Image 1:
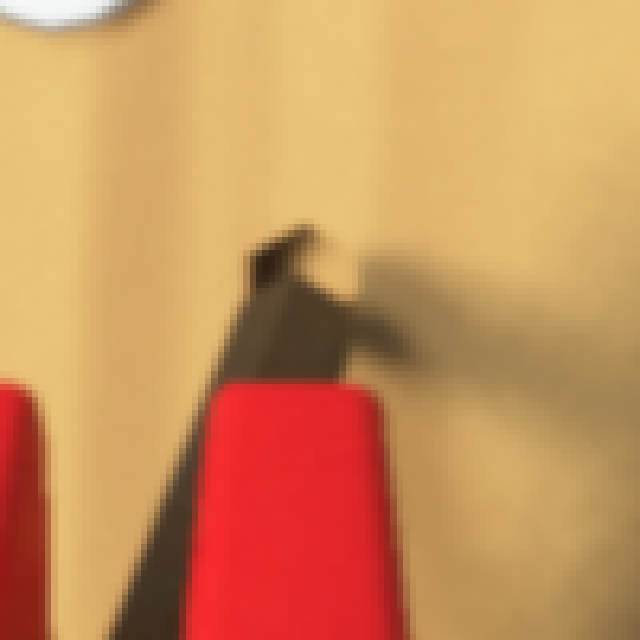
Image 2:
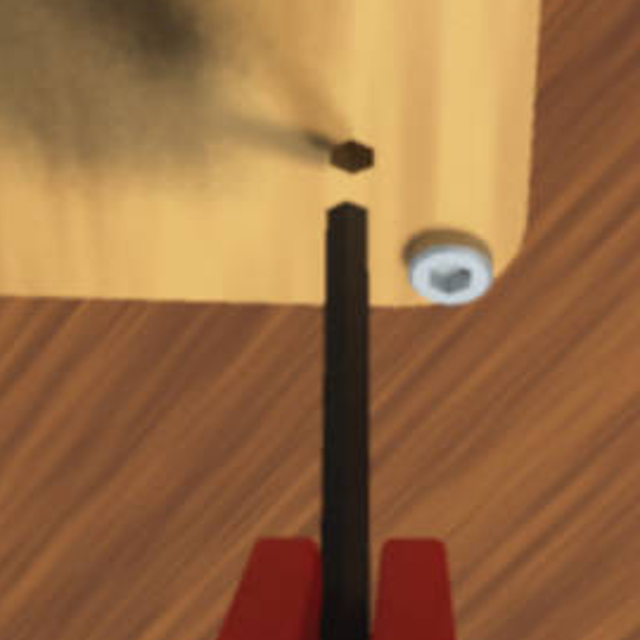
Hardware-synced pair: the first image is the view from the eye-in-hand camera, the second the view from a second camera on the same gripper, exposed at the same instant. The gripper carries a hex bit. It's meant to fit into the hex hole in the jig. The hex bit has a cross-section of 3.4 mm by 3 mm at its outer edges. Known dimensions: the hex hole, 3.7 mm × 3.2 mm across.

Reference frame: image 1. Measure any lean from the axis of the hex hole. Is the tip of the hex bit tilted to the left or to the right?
The tip is tilted to the right.
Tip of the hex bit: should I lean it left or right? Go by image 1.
Left.
